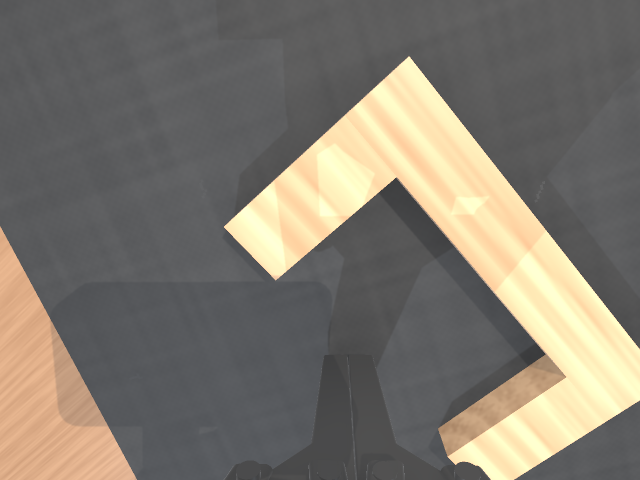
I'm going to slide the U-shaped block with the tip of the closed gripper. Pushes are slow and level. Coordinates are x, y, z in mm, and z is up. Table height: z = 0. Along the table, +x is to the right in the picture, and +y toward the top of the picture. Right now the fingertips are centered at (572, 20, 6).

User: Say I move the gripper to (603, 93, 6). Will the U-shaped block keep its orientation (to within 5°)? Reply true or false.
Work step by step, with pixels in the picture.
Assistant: The push goes from (348, 375) to (479, 116).
In the picture, it goes mostly up.
The center of mass is at (470, 281).
The push's line passes left of the center of mass.
Pushing up, left of the center of mass, turns it clockwise.
Answer: false

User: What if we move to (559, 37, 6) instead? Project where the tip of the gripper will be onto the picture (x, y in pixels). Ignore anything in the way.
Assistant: (301, 322)
